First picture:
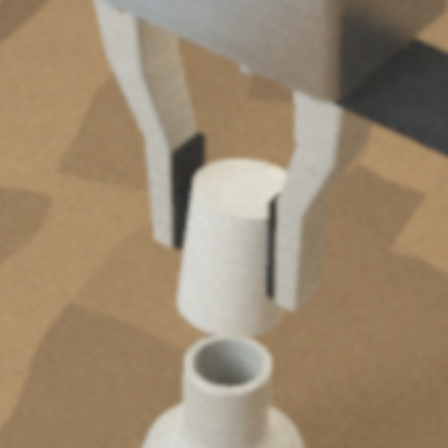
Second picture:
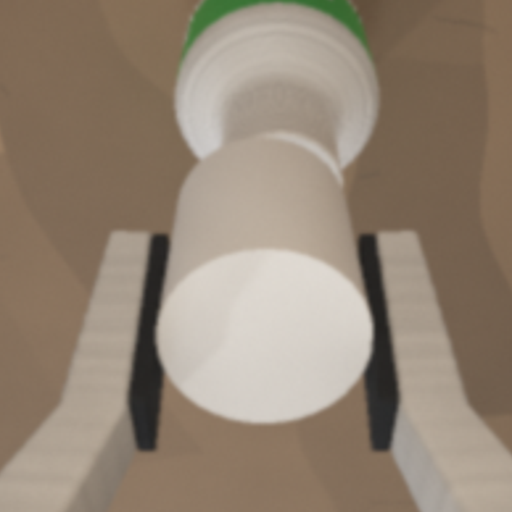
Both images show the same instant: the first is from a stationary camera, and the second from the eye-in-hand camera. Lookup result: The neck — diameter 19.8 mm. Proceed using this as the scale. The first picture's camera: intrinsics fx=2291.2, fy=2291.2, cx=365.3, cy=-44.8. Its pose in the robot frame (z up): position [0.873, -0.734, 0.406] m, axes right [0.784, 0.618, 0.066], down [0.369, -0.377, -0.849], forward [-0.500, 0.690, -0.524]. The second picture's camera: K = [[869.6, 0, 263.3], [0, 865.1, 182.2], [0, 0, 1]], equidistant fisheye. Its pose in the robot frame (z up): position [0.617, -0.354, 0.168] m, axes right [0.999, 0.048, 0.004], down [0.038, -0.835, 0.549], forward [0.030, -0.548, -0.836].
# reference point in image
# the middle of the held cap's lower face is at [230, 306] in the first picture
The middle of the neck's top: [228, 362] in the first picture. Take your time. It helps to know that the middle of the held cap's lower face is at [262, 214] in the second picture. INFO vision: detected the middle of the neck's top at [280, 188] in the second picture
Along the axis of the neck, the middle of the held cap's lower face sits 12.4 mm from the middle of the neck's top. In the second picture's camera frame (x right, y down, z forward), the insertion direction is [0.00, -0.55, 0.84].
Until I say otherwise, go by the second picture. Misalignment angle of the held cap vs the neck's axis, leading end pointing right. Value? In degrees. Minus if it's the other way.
-1

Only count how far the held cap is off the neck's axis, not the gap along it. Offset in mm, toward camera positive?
4 mm

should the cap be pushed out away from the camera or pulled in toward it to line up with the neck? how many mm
pushed out away from the camera, 4 mm

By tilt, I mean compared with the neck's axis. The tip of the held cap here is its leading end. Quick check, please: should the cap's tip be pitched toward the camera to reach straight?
Yes

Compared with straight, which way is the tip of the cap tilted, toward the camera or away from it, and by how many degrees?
Away from the camera, 8°

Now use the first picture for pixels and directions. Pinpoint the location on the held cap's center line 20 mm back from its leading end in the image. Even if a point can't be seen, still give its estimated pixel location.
[242, 231]

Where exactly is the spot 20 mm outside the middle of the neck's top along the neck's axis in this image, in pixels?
[231, 294]

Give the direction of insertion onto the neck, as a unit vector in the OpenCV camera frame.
[-0.07, 0.85, 0.52]

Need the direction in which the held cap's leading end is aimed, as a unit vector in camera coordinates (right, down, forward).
[-0.15, 0.89, 0.43]

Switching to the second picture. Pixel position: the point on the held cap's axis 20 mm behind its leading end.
[263, 288]

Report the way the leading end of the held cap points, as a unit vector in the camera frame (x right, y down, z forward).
[-0.01, -0.43, 0.90]

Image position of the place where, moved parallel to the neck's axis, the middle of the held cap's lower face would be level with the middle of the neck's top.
[261, 168]

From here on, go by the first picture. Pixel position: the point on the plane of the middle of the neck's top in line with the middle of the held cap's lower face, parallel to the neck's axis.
[228, 348]
